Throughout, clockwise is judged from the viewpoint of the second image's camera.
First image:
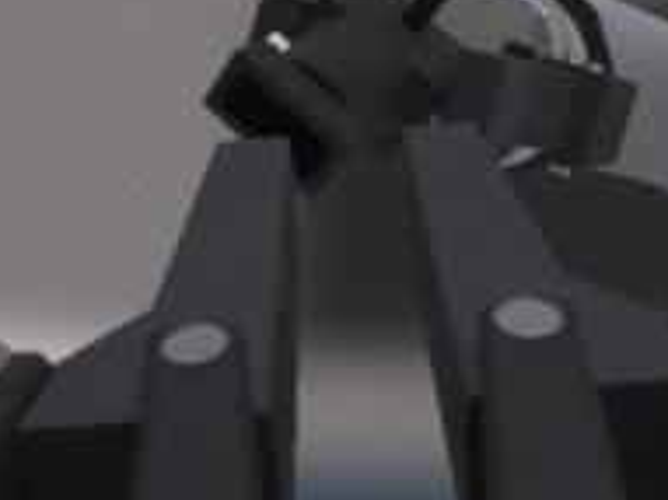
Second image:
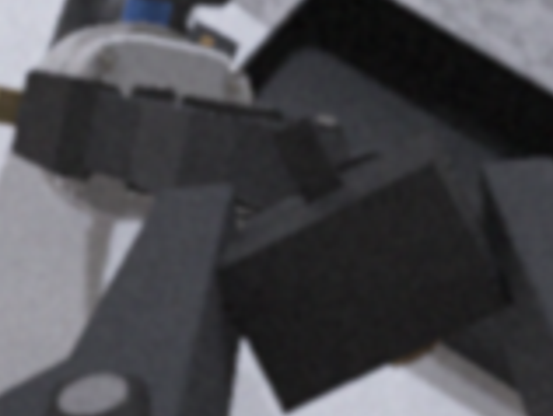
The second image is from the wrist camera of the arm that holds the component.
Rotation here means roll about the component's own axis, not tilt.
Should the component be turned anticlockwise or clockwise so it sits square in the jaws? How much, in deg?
23 deg clockwise
